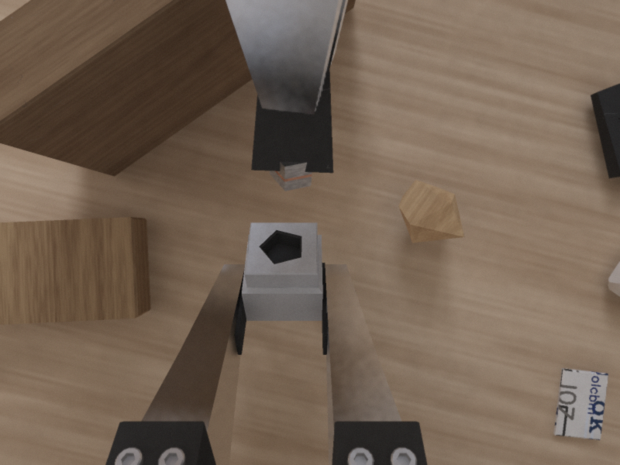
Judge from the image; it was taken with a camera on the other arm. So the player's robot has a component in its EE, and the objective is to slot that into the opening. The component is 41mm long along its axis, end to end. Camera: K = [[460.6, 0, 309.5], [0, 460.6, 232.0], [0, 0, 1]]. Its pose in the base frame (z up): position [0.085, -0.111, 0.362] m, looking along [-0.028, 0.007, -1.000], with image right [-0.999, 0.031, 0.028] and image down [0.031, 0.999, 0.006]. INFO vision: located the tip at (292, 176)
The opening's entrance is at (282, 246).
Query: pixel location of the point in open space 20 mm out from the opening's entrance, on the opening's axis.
(279, 197)
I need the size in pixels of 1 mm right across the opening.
3.4
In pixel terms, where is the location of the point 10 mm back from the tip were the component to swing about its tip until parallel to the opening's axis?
(291, 143)
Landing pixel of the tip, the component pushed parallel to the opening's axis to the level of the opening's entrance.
(295, 250)
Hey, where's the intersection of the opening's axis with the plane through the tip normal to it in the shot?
(277, 172)
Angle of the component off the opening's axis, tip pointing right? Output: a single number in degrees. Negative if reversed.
-2.3
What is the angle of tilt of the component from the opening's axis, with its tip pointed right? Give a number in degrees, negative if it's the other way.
-2.3
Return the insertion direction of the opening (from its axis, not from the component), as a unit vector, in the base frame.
[0.00, 0.67, -0.74]
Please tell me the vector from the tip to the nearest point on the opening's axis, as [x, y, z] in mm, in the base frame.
[3.7, -1.1, -1.0]
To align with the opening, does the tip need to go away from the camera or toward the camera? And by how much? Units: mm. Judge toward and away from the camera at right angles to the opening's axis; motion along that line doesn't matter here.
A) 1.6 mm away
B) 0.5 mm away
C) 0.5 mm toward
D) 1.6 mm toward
A
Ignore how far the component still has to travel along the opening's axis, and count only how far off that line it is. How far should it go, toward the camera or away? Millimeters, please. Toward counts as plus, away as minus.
-1.6 mm
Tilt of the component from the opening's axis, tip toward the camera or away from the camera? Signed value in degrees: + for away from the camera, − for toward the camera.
4.6
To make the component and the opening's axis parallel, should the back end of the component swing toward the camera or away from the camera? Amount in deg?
4.6 deg away
